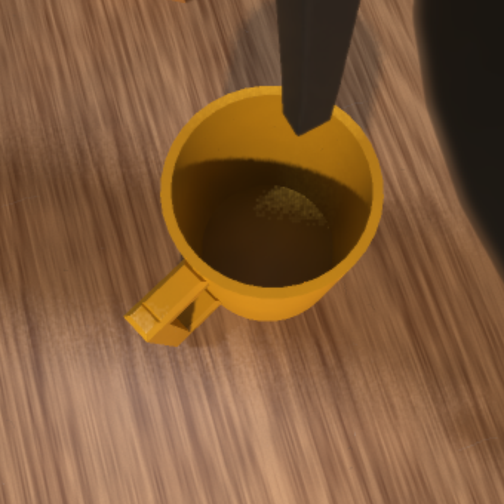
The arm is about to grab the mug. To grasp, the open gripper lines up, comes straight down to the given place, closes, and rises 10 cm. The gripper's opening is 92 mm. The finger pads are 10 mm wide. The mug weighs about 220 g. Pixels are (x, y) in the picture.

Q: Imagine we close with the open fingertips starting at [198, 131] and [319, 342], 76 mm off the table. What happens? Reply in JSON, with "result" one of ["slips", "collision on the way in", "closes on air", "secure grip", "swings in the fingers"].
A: {"result": "secure grip"}
